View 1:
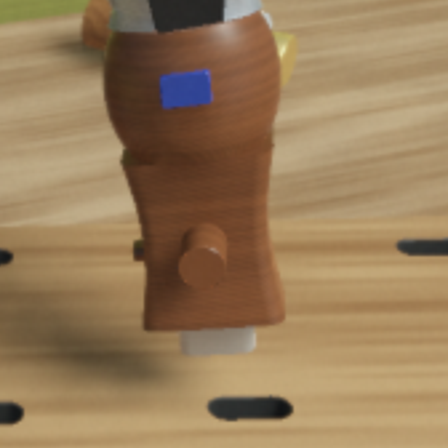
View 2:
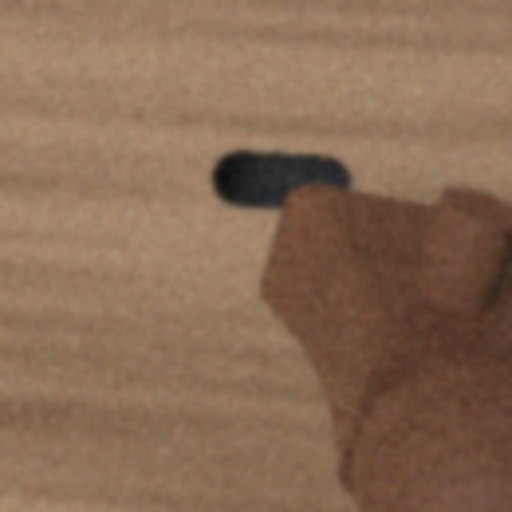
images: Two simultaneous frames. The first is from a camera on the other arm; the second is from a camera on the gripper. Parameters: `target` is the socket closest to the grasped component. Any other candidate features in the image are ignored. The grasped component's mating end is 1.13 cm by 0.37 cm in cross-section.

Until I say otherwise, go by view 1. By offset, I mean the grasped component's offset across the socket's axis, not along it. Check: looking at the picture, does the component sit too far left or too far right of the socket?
Too far left
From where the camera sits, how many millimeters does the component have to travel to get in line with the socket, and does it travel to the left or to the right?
6.1 mm, to the right
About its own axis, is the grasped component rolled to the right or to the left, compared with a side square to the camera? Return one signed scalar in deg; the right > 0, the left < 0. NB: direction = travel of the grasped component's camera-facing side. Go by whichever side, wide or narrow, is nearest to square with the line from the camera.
-5
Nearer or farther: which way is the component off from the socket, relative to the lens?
Nearer
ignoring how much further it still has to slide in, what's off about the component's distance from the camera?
it's too close
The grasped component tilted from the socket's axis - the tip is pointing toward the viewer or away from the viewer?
Toward
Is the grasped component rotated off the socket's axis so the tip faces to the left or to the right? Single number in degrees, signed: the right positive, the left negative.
11
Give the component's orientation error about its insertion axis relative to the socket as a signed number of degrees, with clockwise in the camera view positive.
11°
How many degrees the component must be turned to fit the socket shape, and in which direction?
11° counterclockwise
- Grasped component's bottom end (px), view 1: (217, 348)
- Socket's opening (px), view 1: (250, 407)
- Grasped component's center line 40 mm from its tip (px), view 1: (192, 94)
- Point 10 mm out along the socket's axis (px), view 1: (258, 358)
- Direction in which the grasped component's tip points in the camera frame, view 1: [0.19, 0.87, 0.46]
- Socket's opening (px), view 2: (281, 181)
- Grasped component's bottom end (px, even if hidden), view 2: (364, 225)
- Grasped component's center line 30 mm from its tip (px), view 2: (476, 422)
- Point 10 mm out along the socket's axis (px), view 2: (290, 215)
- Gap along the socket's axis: 12.0 mm
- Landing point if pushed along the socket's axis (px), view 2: (349, 184)
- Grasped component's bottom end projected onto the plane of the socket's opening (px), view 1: (209, 409)
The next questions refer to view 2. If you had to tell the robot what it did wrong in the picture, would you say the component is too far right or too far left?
I'd say it's too far right.
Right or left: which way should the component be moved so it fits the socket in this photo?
left
